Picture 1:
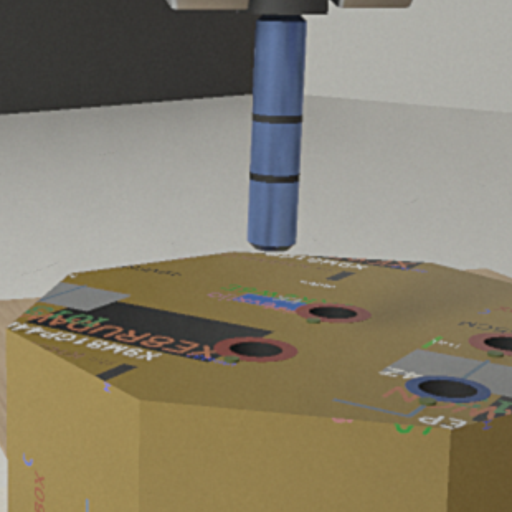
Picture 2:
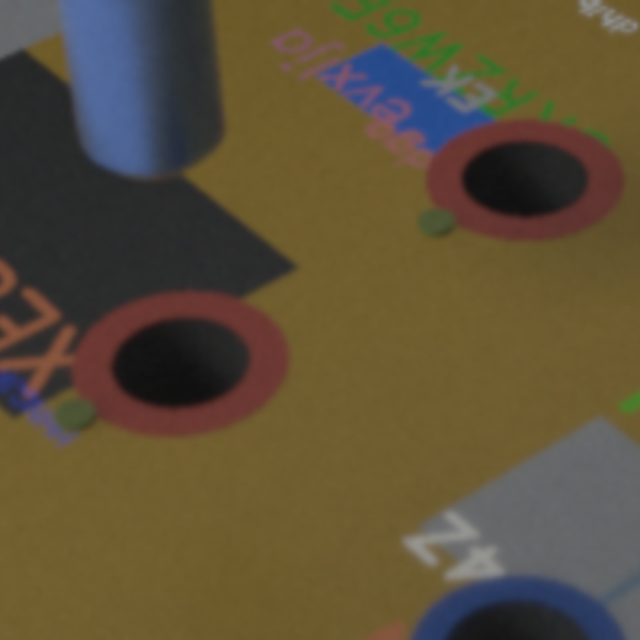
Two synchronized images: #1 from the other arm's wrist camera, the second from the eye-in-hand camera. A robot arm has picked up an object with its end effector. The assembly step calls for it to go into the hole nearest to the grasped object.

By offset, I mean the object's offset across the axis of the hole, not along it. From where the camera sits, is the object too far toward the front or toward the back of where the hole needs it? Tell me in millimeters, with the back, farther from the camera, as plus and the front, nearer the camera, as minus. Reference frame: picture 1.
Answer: -2 mm
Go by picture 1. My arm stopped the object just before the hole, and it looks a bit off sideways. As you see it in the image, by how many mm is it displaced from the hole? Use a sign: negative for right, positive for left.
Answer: -2 mm
